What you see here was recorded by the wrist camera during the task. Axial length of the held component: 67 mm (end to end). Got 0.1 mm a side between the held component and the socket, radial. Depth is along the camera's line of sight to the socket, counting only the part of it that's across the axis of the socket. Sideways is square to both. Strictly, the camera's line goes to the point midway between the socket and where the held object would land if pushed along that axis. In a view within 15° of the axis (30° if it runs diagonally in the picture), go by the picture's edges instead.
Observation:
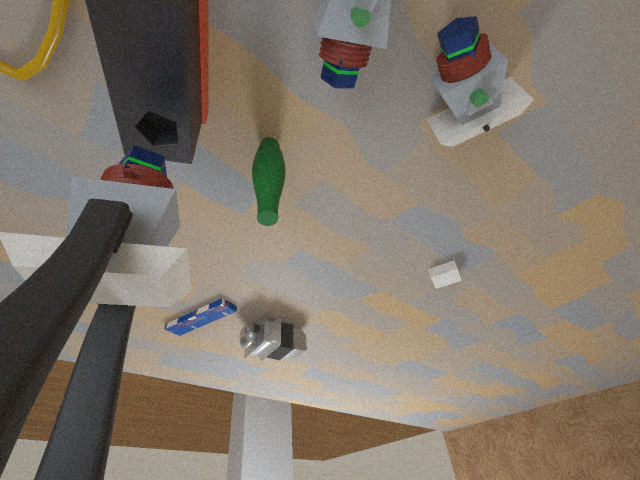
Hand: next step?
It's lined up and straight, so guide it straight in.

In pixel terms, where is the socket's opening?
[158, 130]

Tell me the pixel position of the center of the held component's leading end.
[146, 163]

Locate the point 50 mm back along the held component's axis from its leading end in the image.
[113, 250]

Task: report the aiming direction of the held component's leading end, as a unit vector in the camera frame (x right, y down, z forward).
[-0.05, -0.80, 0.60]

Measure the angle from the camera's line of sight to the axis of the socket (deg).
40°

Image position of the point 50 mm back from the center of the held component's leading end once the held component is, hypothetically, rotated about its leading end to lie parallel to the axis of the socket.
[114, 250]

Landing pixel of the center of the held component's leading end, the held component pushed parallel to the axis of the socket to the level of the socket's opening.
[158, 130]

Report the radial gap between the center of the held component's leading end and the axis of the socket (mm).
0.1 mm
